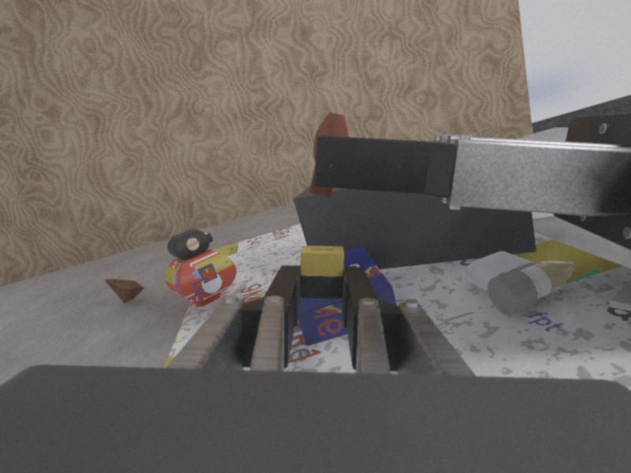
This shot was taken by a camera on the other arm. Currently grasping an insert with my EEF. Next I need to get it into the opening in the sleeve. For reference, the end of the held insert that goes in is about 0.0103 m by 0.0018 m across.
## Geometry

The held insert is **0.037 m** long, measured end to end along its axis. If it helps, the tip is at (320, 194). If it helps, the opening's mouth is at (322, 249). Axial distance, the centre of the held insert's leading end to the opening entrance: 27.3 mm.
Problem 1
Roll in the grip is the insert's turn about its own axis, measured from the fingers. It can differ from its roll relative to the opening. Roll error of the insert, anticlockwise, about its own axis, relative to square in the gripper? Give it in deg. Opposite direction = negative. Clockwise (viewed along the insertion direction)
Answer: 0
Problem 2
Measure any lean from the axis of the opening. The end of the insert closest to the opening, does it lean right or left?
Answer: It leans left.
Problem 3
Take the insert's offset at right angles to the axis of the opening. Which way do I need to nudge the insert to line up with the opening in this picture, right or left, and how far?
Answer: Right, 1.6 mm
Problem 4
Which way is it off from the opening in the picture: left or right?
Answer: Left
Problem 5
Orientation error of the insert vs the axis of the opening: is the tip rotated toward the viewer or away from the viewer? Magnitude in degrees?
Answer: 1° away
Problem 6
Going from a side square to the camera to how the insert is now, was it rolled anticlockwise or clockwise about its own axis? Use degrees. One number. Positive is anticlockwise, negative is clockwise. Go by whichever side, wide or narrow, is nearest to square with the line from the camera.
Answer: -4
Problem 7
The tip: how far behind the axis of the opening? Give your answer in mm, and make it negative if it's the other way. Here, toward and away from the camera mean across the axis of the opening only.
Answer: -1.3
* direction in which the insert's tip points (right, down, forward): [-0.20, 0.94, 0.27]
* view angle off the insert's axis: 80°
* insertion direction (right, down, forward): [-0.02, 0.97, 0.26]
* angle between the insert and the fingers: 81°
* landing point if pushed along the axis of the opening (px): (318, 250)
